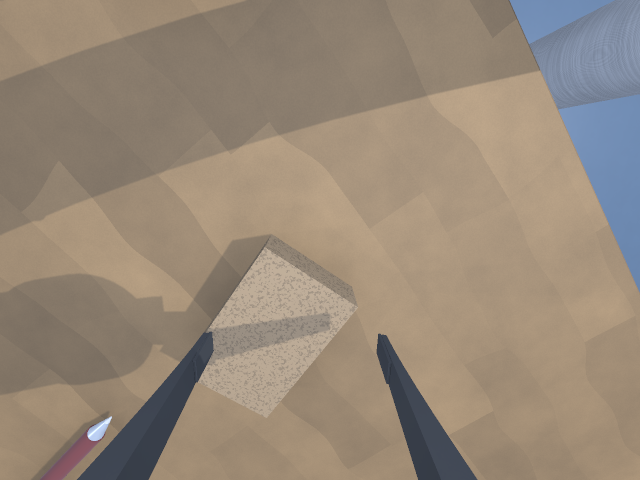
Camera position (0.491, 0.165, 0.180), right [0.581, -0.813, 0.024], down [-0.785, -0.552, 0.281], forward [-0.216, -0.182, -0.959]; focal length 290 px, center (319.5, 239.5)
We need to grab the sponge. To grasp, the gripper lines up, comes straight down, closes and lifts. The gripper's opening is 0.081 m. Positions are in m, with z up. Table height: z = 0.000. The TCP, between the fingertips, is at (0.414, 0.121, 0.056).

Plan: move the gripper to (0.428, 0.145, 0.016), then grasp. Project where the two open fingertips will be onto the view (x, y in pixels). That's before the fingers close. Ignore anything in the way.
(212, 263) and (346, 265)

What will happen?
It slips out as the fingers close.
